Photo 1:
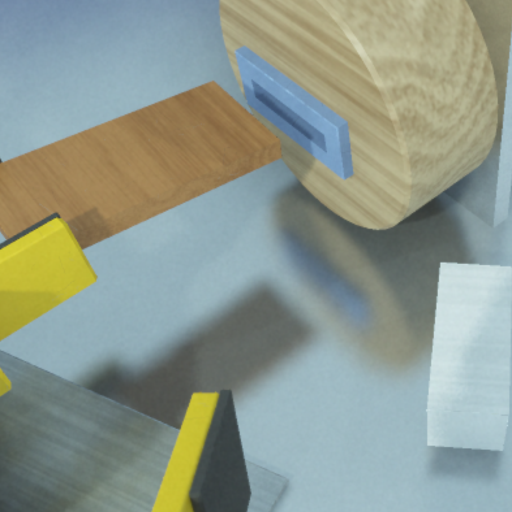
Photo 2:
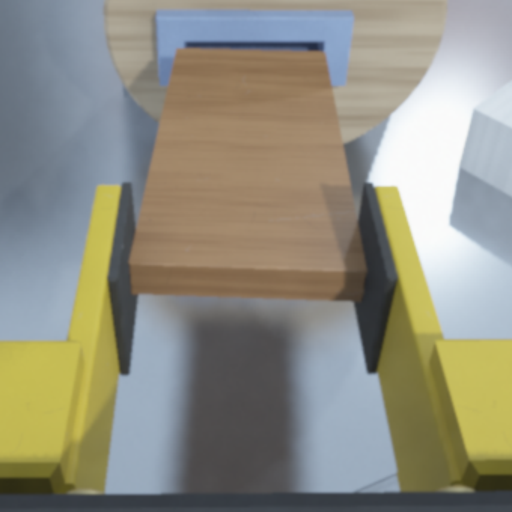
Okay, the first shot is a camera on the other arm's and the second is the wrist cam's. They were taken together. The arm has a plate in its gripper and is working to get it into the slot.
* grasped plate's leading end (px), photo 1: (247, 117)
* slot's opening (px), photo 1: (288, 115)
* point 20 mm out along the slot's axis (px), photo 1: (236, 145)
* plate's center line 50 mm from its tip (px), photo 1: (92, 183)
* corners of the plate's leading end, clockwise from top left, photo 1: (213, 80), (280, 139), (282, 157), (216, 97)
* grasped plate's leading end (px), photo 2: (250, 61)
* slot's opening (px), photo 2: (253, 53)
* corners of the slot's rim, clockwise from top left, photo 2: (183, 41), (324, 41), (322, 65), (184, 65)
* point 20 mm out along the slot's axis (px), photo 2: (257, 96)
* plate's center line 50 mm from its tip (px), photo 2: (248, 182)
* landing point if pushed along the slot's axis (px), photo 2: (248, 34)
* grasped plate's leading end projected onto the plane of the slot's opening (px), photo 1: (282, 97)

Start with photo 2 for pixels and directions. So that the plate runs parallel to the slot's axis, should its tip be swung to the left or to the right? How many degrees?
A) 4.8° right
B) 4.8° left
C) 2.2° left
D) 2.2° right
C

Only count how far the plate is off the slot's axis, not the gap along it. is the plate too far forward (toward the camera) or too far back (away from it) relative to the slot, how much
too far forward, 6.1 mm

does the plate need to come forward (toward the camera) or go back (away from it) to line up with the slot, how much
back, 6.1 mm

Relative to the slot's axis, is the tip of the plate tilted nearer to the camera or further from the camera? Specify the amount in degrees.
further, 5.8°

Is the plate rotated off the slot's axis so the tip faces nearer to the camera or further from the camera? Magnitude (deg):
further, 5.8°

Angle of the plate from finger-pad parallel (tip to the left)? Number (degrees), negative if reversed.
-2.8
